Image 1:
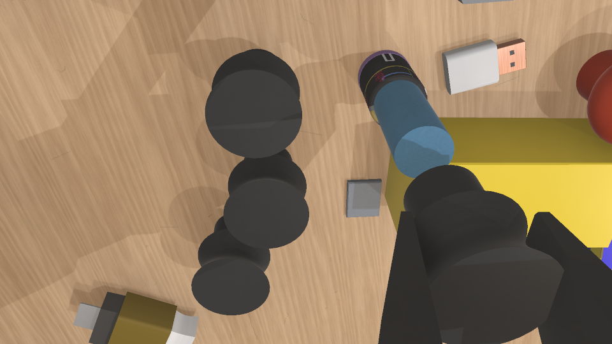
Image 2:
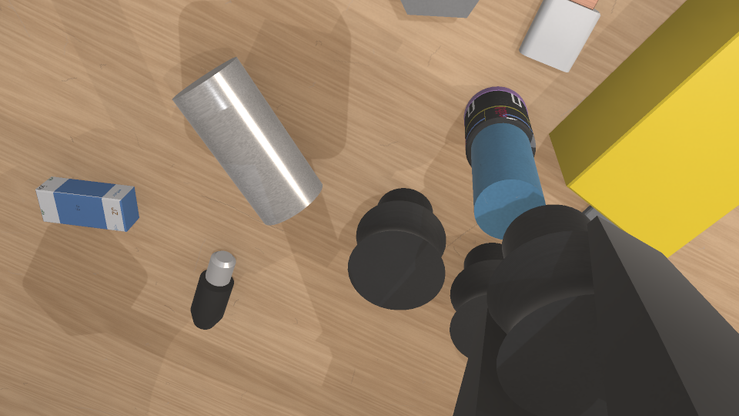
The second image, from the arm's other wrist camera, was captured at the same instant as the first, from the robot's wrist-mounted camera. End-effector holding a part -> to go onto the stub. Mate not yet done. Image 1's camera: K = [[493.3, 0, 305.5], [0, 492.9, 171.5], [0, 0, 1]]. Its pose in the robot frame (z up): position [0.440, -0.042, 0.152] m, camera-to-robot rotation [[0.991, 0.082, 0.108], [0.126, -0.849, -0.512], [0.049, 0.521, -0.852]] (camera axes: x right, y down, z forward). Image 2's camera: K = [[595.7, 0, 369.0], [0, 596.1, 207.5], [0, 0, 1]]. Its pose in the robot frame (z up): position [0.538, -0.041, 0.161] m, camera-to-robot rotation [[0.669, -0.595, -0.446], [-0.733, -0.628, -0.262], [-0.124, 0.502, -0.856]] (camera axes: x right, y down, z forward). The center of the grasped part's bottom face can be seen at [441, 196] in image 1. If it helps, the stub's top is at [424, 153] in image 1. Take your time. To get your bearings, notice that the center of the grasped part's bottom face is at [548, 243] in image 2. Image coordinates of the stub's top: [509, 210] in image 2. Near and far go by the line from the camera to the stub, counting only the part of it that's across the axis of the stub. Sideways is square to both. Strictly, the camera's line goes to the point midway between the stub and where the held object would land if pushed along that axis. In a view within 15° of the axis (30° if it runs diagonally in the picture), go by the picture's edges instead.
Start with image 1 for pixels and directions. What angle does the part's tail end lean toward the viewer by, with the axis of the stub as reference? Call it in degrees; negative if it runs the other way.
-2.8
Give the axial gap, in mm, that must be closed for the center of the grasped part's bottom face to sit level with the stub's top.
11 mm
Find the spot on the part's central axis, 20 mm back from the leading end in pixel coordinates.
[463, 241]
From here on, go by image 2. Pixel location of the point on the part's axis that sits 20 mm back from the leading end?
[564, 294]
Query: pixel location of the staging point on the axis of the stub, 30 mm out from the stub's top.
[519, 278]
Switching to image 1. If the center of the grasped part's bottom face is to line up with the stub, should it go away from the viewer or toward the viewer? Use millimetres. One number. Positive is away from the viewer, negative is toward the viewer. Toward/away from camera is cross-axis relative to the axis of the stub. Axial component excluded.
-9
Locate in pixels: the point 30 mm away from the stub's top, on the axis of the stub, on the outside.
[453, 209]
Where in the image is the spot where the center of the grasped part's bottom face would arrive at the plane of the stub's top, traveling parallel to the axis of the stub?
[431, 176]
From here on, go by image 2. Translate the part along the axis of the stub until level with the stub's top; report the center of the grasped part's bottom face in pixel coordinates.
[542, 219]
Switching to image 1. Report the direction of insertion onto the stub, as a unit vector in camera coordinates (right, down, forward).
[-0.05, -0.52, 0.85]
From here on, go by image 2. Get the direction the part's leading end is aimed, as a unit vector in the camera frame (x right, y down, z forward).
[0.08, -0.52, 0.85]
